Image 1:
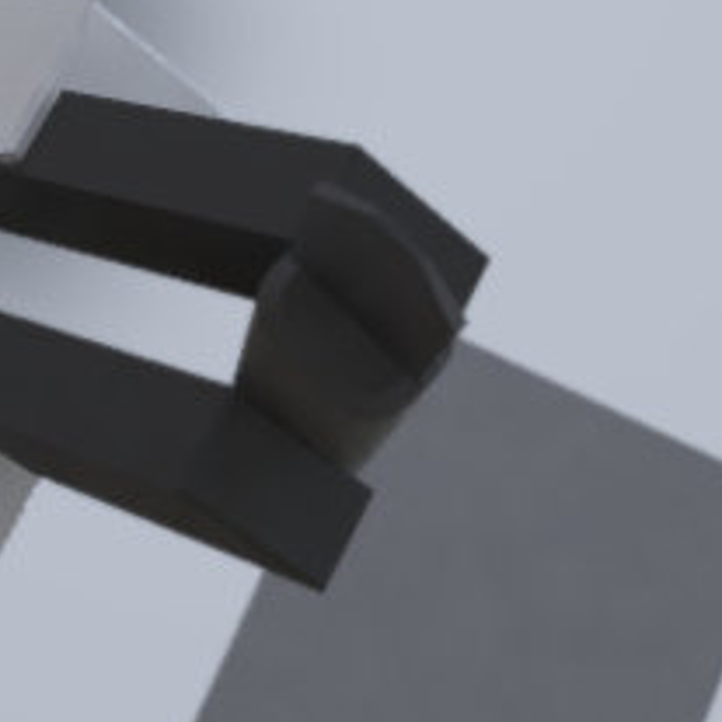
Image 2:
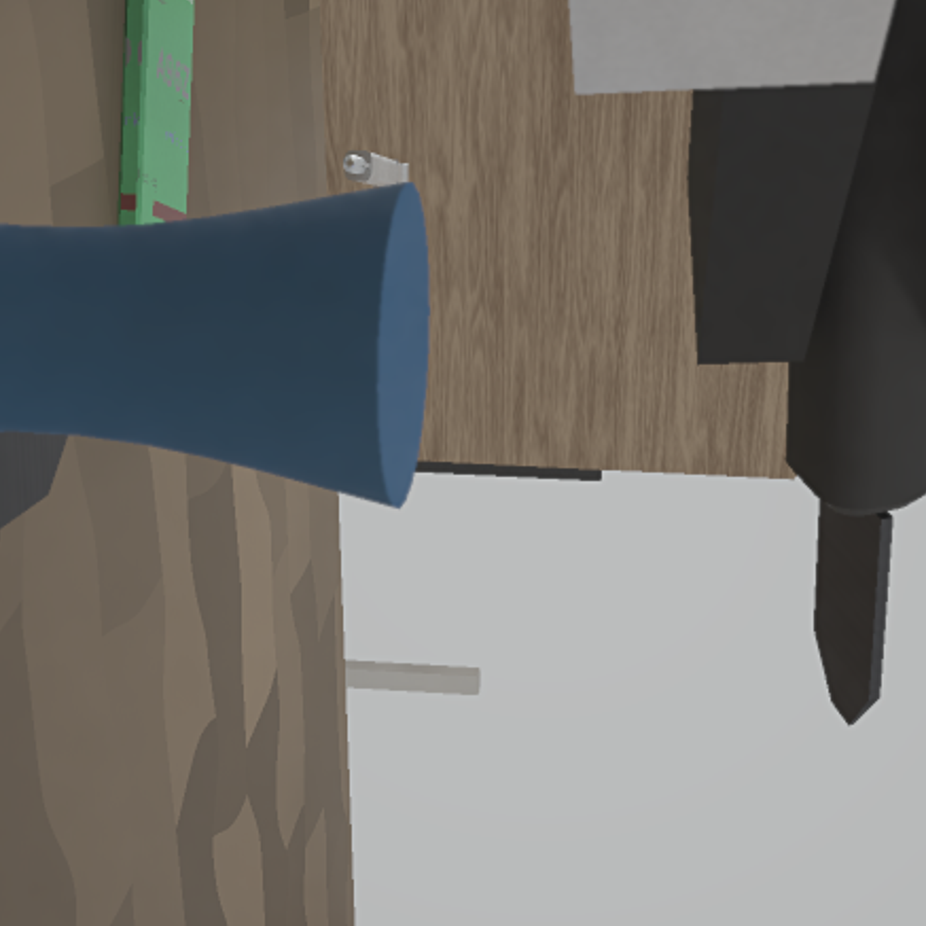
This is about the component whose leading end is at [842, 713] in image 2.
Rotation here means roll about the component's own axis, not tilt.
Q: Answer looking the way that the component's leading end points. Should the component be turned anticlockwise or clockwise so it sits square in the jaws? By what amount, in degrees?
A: Clockwise, 17°

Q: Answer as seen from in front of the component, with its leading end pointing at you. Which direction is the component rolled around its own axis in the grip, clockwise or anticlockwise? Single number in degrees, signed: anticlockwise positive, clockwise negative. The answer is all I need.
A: -17

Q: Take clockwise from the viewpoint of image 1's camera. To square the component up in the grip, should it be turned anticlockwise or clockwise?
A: Anticlockwise
